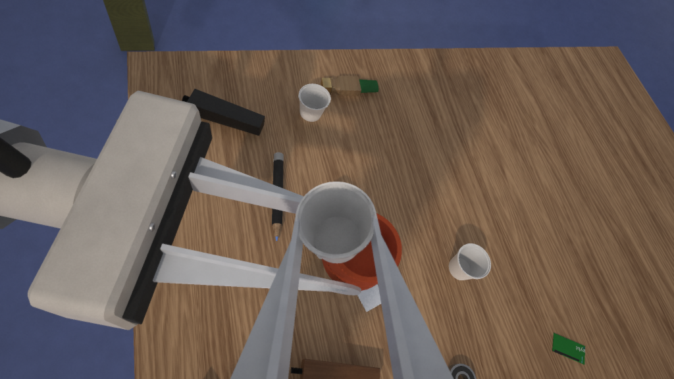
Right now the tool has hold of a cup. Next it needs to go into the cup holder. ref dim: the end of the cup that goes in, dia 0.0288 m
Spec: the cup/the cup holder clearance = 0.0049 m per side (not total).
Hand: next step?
Swing the cup's rear end 15° to the right, pivoting on its leading end. Move the cup 19.6 mm to the right. Then slide it straight in.
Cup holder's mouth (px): (367,244)
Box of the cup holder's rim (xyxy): [336, 215, 397, 276]
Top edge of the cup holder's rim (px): (366,215)
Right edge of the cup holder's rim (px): (397,247)
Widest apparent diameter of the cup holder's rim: 65 px
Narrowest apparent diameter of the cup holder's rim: 58 px
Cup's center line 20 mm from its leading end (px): (336,227)
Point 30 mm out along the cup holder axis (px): (384,228)
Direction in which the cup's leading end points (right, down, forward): [0.02, 0.41, 0.91]
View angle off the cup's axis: 17°
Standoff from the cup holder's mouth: 4.1 mm
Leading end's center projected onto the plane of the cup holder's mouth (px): (335,241)
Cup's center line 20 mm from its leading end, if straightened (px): (346,227)
